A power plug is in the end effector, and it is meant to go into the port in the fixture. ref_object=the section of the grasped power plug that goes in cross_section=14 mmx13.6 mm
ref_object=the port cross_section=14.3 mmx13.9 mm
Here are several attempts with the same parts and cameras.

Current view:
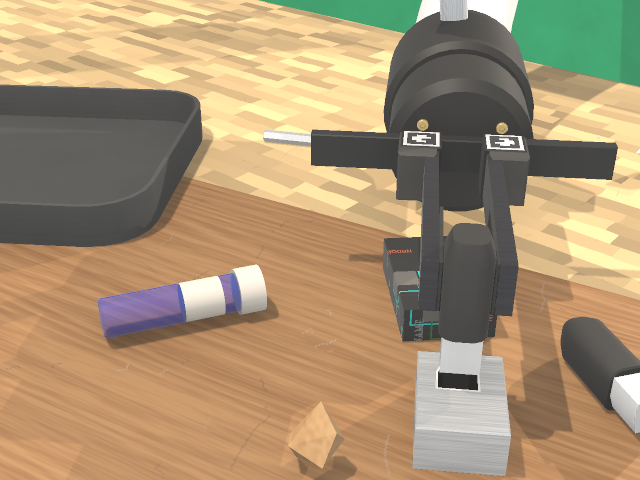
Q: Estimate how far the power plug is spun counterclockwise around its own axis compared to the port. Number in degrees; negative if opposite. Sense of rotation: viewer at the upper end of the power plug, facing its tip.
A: 0.0

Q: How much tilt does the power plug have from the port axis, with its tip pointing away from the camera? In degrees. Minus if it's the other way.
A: 0.0

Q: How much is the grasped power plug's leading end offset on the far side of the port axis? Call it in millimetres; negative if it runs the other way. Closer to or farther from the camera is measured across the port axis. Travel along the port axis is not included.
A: 0
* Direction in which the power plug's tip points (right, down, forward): [0.00, 0.87, 0.50]
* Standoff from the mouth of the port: 6 mm

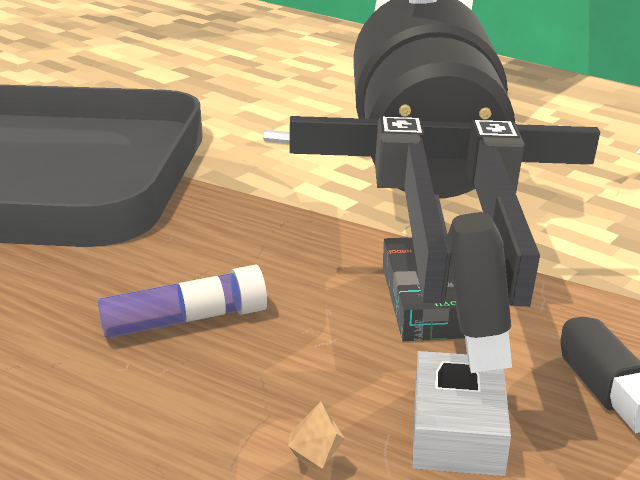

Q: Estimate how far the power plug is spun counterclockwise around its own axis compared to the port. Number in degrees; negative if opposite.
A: 6.1

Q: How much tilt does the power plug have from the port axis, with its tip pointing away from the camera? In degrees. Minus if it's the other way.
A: -2.0

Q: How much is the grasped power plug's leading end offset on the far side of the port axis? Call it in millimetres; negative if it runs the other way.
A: -6
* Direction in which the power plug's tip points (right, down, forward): [0.18, 0.89, 0.42]
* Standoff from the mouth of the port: 14 mm

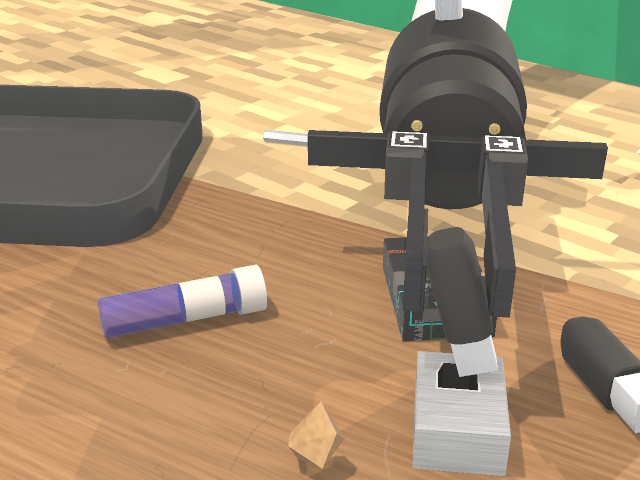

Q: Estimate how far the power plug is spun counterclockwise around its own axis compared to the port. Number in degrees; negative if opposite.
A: 0.0

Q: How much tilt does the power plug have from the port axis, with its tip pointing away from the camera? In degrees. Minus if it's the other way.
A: -0.5

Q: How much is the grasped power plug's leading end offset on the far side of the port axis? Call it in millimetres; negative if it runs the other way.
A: 7
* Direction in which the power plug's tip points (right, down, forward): [0.28, 0.86, 0.42]
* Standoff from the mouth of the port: 2 mm

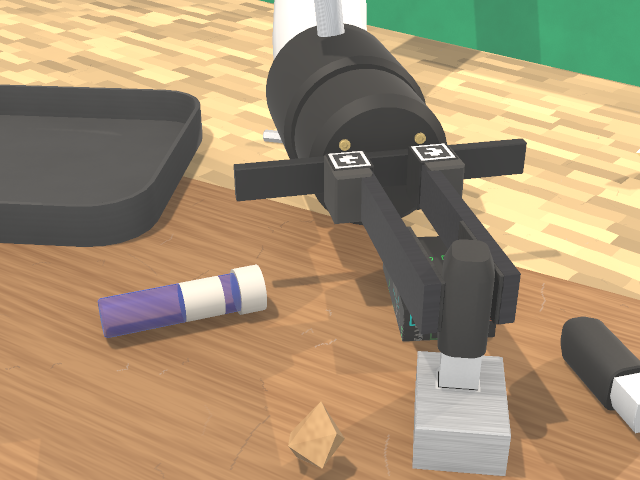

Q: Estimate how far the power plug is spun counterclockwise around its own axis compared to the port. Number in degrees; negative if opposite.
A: 0.0

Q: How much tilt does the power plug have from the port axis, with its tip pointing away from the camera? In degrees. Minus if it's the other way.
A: 0.0

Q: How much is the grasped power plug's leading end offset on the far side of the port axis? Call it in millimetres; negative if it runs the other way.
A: 0
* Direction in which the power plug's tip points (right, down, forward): [0.00, 0.87, 0.50]
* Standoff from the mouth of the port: 0 mm

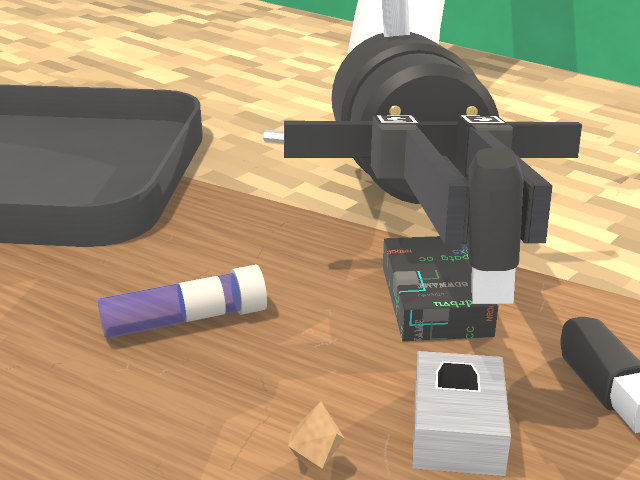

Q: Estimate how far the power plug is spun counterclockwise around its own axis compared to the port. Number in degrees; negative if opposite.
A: 1.3

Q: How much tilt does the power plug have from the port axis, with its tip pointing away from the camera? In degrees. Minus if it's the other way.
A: 3.2

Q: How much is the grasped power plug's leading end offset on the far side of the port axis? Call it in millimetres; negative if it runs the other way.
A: 10
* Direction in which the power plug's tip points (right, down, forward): [0.08, 0.84, 0.53]
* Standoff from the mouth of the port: 31 mm

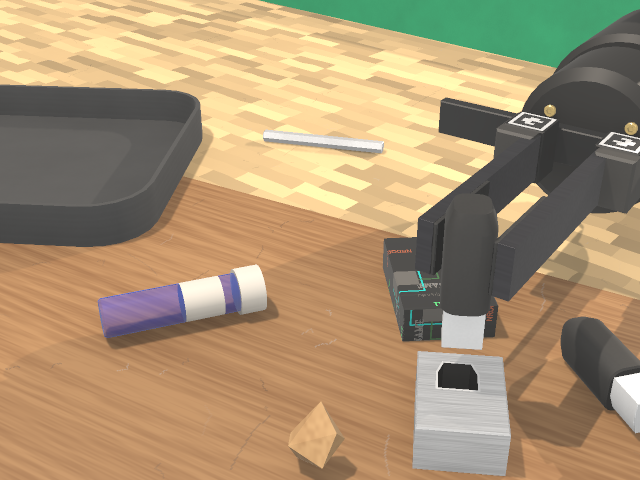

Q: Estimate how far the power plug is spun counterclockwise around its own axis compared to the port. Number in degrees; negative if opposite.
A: 0.0

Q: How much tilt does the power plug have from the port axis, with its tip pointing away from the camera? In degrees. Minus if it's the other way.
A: 0.2

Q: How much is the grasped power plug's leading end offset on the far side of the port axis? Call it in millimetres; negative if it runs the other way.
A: 0
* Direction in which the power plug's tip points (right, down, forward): [0.01, 0.87, 0.50]
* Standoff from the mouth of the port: 17 mm
